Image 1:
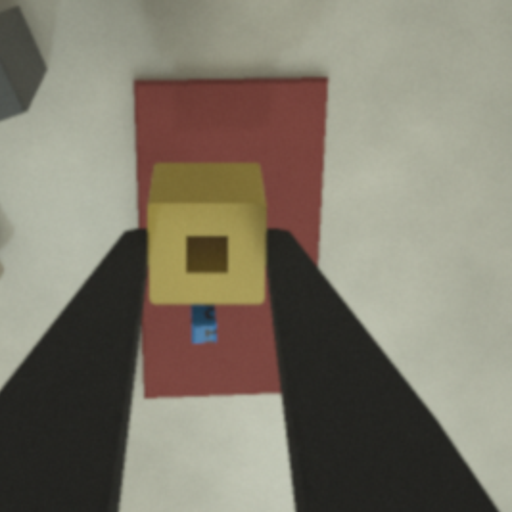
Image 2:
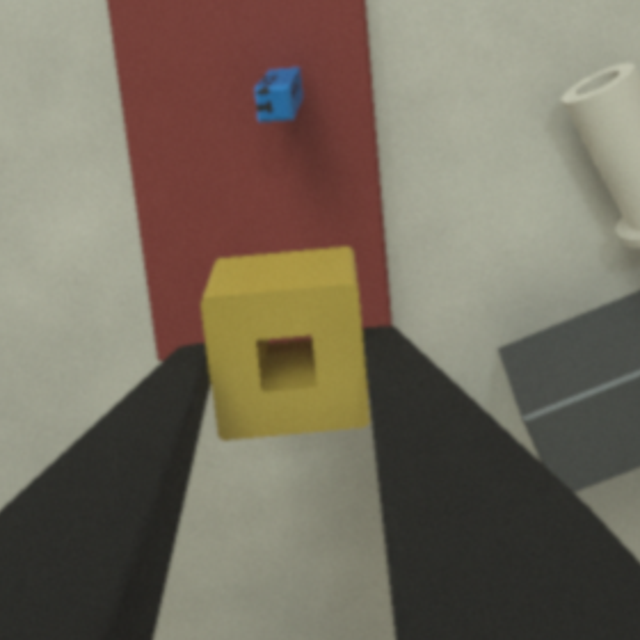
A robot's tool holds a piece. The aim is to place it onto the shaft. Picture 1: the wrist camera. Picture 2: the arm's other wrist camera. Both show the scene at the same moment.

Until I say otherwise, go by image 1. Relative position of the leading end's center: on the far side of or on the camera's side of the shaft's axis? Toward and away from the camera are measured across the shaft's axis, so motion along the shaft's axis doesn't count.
Camera's side
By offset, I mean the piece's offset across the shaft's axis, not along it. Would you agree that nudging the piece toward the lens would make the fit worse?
Yes
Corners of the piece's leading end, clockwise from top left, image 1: (153, 162), (260, 162), (258, 255), (155, 255)
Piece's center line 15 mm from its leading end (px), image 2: (287, 354)
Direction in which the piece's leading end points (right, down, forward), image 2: [-0.03, -0.19, 0.98]
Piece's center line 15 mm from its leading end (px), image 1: (207, 245)
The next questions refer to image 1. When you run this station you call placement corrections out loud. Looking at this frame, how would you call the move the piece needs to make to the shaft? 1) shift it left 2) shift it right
1
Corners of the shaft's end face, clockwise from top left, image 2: (258, 91), (286, 89), (288, 117), (261, 119)
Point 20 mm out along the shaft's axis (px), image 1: (208, 393)
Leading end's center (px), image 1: (207, 209)
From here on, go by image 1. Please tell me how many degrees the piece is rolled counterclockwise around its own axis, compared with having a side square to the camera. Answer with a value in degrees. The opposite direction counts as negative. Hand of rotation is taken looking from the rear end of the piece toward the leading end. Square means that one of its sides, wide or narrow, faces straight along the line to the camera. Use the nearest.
0
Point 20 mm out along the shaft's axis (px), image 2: (260, 126)
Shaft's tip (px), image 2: (273, 104)
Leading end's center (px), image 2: (290, 317)
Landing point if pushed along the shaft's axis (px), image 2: (292, 309)
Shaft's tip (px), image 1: (204, 334)
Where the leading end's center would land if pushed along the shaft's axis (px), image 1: (206, 201)
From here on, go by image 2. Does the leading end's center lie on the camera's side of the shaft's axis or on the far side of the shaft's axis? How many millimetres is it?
Far side, 34.9 mm
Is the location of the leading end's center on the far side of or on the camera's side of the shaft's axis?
Far side
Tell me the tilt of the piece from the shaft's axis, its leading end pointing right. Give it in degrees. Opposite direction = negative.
-3
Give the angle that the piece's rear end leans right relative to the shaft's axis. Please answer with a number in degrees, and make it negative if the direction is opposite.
3
